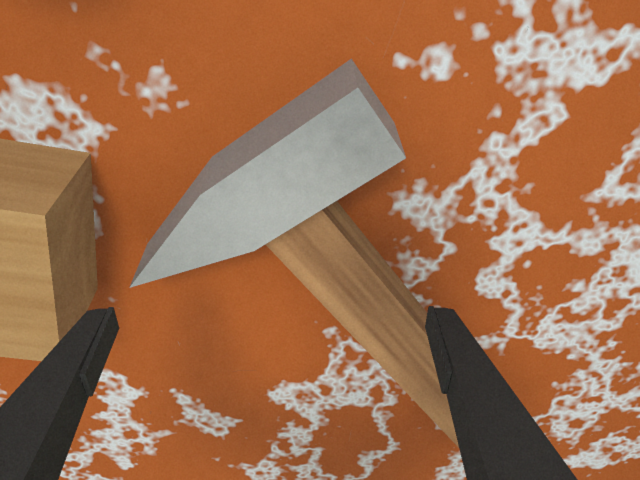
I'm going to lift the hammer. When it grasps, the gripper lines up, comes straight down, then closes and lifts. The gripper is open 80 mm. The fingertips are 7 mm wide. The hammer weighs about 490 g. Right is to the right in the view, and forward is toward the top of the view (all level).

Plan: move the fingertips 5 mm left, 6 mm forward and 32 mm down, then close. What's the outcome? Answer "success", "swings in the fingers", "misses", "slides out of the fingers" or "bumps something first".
misses

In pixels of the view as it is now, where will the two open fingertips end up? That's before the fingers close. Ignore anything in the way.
(127, 227) and (394, 227)

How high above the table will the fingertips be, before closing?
36 mm

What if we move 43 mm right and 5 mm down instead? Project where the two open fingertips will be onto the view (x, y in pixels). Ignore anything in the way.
(284, 300) and (580, 299)

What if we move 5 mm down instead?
(122, 305) and (423, 304)
